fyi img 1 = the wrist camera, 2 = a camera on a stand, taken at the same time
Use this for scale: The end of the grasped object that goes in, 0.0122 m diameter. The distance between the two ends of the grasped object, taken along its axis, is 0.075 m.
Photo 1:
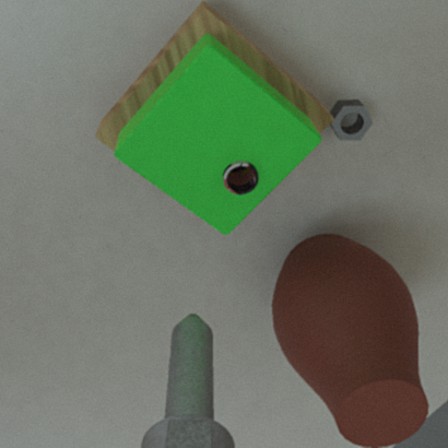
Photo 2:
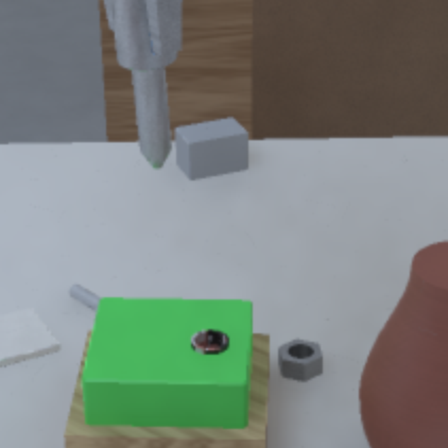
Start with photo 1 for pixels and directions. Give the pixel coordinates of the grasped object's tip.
(192, 318)
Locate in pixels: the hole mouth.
(241, 179)
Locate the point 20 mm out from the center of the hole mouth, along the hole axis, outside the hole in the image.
(246, 201)
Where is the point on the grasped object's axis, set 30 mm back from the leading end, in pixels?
(189, 400)
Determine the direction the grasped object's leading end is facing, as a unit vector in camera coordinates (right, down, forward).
[0.00, -0.35, 0.94]
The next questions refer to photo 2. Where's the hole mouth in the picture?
(210, 339)
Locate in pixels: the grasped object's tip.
(157, 166)
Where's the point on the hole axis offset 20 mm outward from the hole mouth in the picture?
(209, 299)
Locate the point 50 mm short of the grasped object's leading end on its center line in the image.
(145, 40)
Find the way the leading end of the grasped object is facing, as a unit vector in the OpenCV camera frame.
[0.07, 0.78, 0.62]
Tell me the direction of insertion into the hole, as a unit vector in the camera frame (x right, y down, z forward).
[0.02, 0.79, 0.61]
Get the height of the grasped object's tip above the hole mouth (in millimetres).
88.5 mm
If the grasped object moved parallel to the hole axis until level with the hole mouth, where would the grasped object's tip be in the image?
(164, 360)
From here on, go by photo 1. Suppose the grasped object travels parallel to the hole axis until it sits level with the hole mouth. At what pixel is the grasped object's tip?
(187, 181)
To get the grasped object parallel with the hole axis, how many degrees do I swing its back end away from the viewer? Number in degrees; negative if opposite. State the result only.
1
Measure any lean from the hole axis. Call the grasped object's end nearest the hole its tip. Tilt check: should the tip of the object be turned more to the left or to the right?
left
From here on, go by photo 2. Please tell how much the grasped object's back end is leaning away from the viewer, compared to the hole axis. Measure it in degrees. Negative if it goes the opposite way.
-1
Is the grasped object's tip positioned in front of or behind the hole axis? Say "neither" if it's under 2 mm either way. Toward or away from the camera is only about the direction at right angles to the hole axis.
In front
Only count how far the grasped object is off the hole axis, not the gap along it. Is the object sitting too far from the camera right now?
No
